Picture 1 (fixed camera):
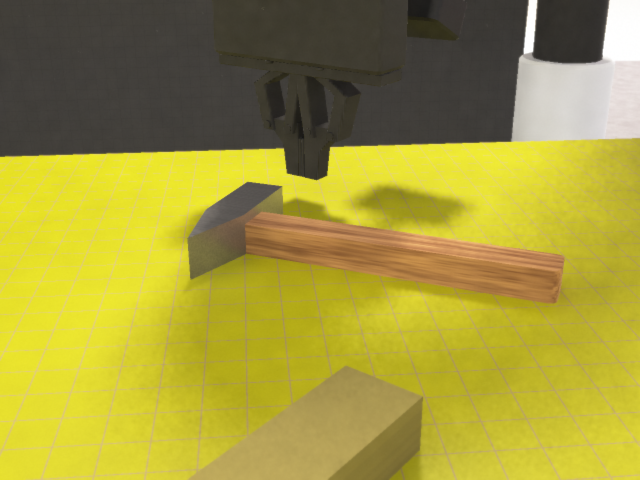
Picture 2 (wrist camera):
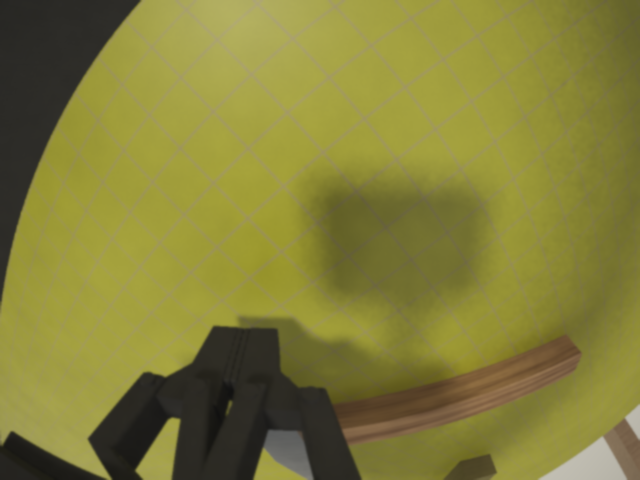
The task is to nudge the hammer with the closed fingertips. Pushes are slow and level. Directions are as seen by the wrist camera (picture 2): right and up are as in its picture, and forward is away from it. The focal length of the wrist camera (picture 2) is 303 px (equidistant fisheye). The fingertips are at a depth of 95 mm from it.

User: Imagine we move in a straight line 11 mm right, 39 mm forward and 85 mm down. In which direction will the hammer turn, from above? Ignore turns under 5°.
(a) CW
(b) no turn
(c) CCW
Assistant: c

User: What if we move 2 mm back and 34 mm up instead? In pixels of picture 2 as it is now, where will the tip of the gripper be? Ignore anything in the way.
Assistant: [242, 236]

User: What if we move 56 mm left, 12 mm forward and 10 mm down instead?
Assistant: [131, 340]
